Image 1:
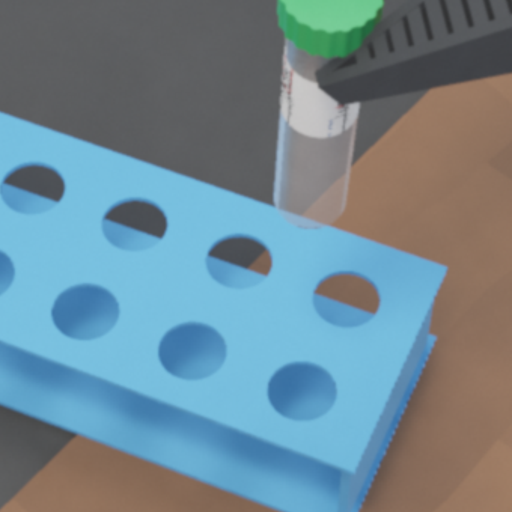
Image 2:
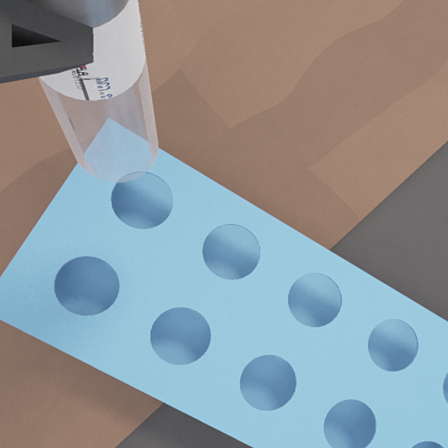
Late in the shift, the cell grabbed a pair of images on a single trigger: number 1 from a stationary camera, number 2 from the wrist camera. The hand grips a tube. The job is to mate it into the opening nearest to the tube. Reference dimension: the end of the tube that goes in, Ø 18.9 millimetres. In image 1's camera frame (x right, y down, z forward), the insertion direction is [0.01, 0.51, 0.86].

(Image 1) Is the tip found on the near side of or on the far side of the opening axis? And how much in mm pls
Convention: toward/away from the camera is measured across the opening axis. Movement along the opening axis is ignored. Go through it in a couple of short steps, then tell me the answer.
Image 1: tip at (309, 199), opening at (302, 390)
Image 2: tip at (116, 145), opening at (142, 200)
Let g be the gap along the axis, d the offset away from image 1's camera, and s the offset to the right in image 1
s ≈ -0.7 mm
In image 1 it looks 50.3 mm out along the axis: 0.51 g + 0.86 d = 50.3
In image 2 it looks 13.6 mm out along the axis: 0.21 g - 0.87 d + 0.44 s = 13.6
Solving: g = 89.3 mm, d = 5.6 mm
So: Far side, 5.6 mm
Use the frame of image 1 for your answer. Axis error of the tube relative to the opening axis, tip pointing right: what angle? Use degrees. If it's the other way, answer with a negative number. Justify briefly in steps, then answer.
Tip at (309, 199)
50 mm back along its center line: (321, 92)
If it were straight, that would be at (316, 76)
The difference has a component of 5.7 px right
At about 4.16 px/mm, that's 5.7 / 4.16 = 1.4 mm
Its top leans asin(1.4 / 50) = 2° that way, so its tip points left
So: -2
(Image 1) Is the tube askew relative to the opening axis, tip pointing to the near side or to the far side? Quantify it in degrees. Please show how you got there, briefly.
Tip at (309, 199)
50 mm back along its center line: (321, 92)
If it were straight, that would be at (316, 76)
The difference has a component of 15.2 px to the near side
At about 3.23 px/mm, that's 15.2 / 3.23 = 4.7 mm
Its top leans asin(4.7 / 50) = 5° that way, so its tip points to the far side
So: Far side, 5°
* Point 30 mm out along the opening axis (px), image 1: (304, 337)
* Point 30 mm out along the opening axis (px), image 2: (136, 180)
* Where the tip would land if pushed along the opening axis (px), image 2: (141, 215)
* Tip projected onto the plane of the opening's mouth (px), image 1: (300, 375)
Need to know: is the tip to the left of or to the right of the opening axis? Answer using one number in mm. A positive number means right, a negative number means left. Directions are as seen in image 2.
-0.2
